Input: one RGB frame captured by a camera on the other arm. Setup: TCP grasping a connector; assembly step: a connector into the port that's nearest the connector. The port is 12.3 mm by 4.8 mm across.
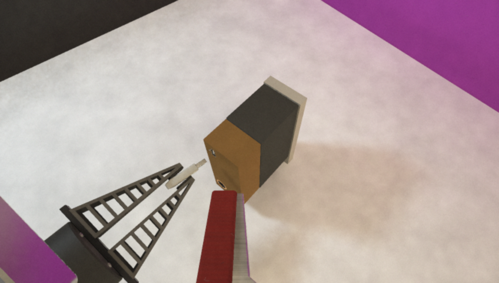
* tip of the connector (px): (204, 161)
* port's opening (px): (213, 152)
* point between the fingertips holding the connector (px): (186, 172)
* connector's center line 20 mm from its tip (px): (189, 171)
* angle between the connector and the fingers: 7 degrees
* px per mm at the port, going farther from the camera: 0.3
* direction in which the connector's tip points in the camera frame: [0.74, -0.52, 0.42]
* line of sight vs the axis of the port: 74 degrees
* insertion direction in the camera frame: [0.66, -0.65, 0.37]
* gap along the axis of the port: 9.3 mm
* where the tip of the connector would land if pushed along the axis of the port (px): (210, 155)

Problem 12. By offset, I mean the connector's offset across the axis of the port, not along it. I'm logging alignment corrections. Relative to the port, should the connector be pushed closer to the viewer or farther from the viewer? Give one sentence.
It should be pushed closer to the viewer.

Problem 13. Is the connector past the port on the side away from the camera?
Yes

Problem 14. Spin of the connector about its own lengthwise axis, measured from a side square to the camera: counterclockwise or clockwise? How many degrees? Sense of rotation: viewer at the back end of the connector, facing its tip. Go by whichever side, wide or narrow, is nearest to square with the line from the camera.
Unclear from this view: somewhere between 14 degrees clockwise and 28 degrees counterclockwise. I'd look again from closer, or from another side.

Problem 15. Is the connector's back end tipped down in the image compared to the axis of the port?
no

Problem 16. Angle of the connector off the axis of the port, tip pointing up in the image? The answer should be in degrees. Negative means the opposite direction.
-9

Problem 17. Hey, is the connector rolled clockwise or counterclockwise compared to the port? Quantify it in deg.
Can't tell exactly from this view: somewhere between 34 degrees clockwise and 8 degrees counterclockwise. A closer look or another angle would help.
